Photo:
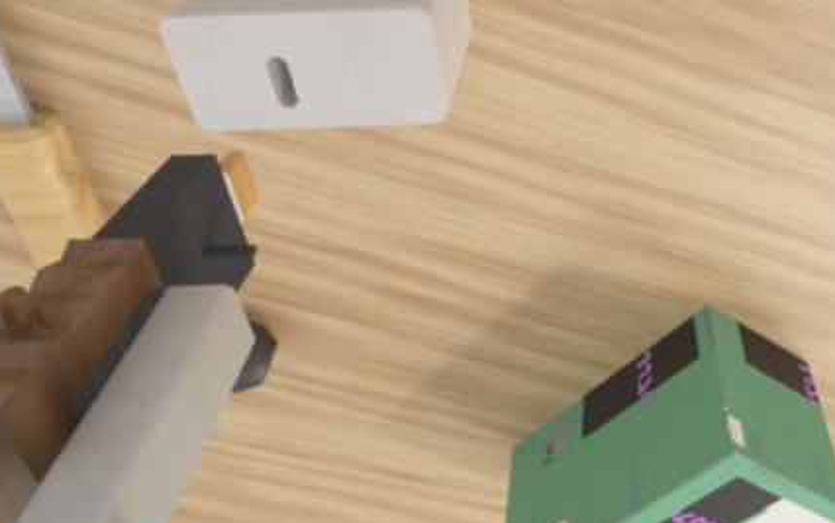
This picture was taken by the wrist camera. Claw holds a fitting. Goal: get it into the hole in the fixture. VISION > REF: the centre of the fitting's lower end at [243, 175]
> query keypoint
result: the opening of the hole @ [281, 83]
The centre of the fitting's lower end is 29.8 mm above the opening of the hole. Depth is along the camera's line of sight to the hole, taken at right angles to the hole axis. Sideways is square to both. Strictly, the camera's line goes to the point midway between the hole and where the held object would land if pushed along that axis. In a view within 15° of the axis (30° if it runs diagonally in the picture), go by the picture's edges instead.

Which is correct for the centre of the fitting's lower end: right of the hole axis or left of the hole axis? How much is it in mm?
4.0 mm right
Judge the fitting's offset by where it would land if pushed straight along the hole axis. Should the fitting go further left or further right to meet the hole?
left
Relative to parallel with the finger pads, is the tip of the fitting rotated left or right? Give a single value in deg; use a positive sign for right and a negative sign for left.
3
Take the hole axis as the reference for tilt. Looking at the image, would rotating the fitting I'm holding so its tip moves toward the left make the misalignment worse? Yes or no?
No
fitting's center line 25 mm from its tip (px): [163, 278]
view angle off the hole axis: 42°
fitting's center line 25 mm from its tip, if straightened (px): [173, 283]
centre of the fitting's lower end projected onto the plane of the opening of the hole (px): [301, 86]
